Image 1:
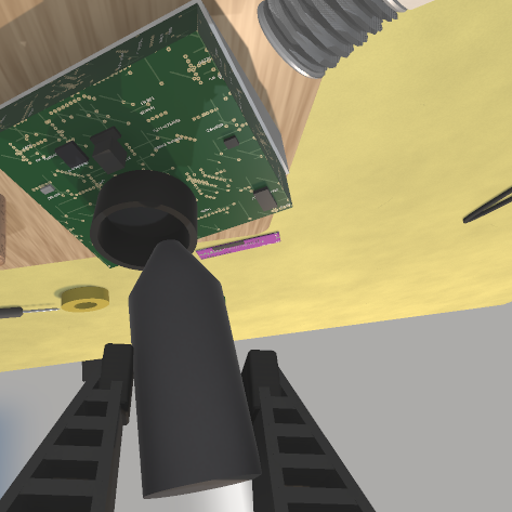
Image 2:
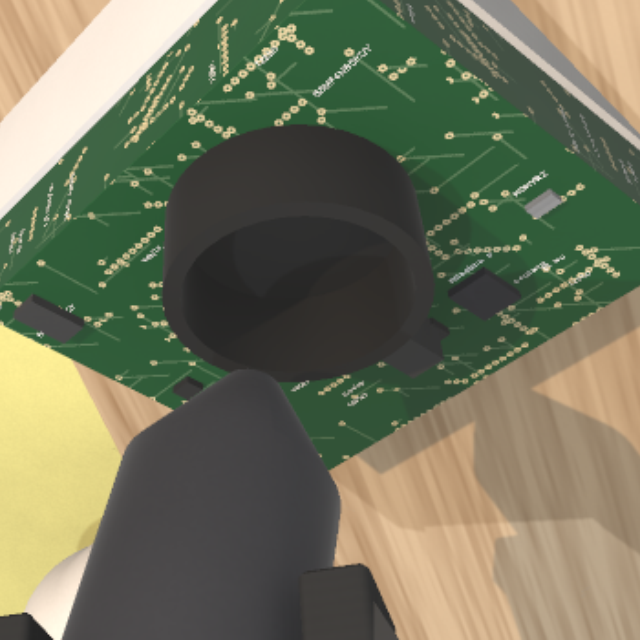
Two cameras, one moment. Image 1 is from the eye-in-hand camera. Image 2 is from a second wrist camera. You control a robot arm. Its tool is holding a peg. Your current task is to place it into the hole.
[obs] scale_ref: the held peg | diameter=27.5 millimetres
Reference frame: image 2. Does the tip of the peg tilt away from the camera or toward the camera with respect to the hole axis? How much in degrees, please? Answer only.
5° away

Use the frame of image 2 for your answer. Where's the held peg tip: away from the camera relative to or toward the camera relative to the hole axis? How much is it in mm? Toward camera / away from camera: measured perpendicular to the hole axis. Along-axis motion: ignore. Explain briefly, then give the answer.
Image 2: tip at [252, 389], hole at [297, 299]
Image 1: tip at [168, 246], hole at [143, 239]
Let g be the gap along the axis, d the offset away from image 2's camera, and s the offset to the right in image 2
s ≈ -6.7 mm
In image 2 it looks 11.6 mm out along the axis: 0.75 g + 0.66 d + 0.02 s = 11.6
In image 1 it looks 1.5 mm out along the axis: 0.77 g - 0.63 d - 0.09 s = 1.5
Solving: g = 8.1 mm, d = 8.5 mm
Answer: 8.5 mm away

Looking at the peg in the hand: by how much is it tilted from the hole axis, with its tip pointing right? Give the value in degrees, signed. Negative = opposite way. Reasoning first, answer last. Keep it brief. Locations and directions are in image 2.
Tip at [252, 389]
30 mm back along its center line: [205, 588]
If it were straight, that would be at [261, 604]
The difference has a component of 53.8 px left
At about 8.79 px/mm, that's 53.8 / 8.79 = 6.1 mm
Its tail end leans asin(6.1 / 30) = 12° that way, so its tip points right
Answer: 12
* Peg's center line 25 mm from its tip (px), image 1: [179, 323]
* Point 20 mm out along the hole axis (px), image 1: [137, 289]
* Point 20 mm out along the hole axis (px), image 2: [307, 425]
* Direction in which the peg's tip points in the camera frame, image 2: [0.23, -0.62, 0.75]
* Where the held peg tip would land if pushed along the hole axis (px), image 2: [250, 342]
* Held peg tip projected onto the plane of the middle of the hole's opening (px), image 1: [169, 227]
